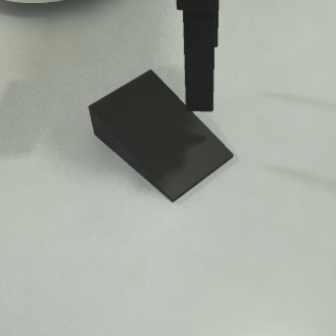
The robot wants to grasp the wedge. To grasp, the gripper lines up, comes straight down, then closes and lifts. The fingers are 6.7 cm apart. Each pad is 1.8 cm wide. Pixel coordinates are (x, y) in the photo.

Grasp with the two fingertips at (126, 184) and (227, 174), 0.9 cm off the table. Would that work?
No.
